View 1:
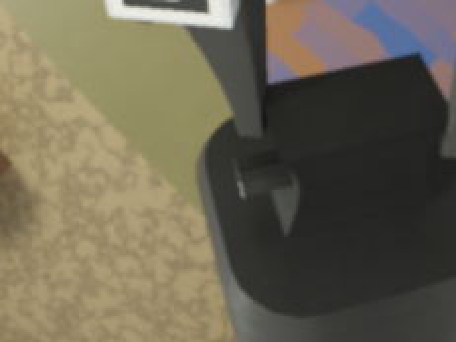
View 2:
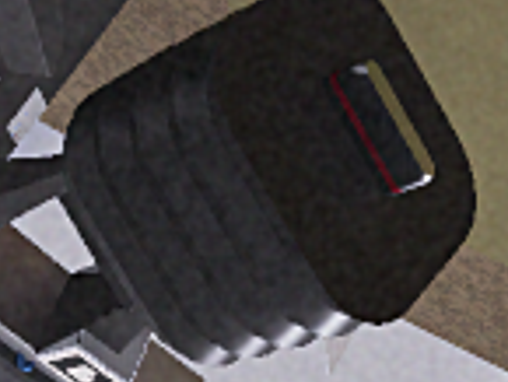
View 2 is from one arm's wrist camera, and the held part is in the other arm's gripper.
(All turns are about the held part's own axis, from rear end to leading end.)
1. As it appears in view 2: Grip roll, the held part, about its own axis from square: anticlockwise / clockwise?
clockwise

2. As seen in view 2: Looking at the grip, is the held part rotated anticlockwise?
no
